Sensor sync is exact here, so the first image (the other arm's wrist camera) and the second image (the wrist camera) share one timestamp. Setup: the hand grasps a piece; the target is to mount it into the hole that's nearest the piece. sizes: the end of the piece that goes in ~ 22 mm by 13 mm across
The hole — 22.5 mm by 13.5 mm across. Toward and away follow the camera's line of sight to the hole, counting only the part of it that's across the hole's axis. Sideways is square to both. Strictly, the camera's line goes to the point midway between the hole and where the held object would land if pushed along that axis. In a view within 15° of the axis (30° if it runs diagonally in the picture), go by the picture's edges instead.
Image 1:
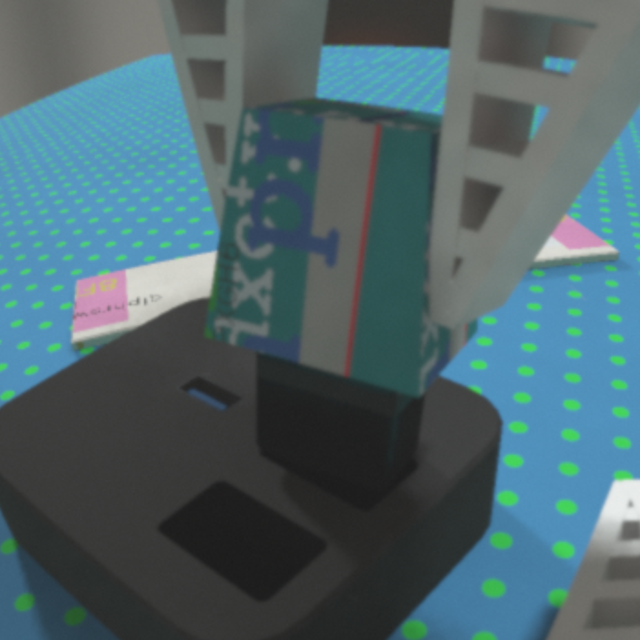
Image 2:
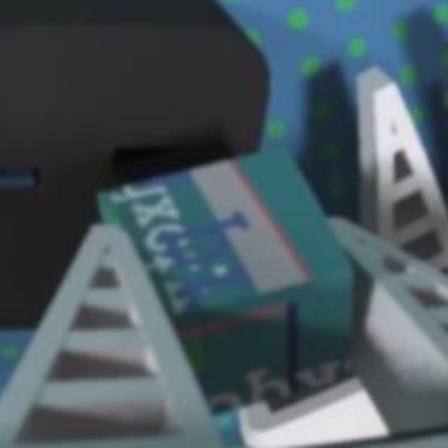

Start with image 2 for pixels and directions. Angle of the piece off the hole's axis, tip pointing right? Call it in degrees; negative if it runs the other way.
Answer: -5
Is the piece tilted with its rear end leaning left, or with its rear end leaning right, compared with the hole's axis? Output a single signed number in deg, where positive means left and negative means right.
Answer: -5
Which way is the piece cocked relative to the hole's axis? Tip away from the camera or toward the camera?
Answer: away
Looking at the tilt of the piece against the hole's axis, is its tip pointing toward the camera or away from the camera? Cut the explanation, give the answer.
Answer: away
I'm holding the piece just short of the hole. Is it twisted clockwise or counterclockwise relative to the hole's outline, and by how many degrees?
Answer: Counterclockwise, 14 degrees.
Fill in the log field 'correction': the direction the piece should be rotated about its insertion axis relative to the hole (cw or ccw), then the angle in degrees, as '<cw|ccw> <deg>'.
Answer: cw 14
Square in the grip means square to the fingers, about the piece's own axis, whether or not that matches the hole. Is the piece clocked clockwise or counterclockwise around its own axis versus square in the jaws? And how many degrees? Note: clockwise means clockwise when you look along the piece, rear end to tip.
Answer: counterclockwise, 14°
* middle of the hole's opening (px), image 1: (337, 458)
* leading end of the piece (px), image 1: (336, 450)
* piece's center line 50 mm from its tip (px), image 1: (364, 115)
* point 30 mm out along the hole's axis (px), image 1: (326, 281)
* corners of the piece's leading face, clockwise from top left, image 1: (257, 450), (297, 414), (415, 451), (383, 493)
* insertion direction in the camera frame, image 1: [0.00, 0.74, 0.68]
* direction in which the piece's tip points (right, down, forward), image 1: [-0.11, 0.80, 0.59]
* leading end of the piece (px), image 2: (171, 182)
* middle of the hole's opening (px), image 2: (169, 178)
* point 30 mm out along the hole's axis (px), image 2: (210, 283)
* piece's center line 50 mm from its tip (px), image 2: (267, 347)
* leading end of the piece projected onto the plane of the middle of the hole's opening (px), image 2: (169, 178)
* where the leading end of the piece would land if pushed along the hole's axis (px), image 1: (337, 458)
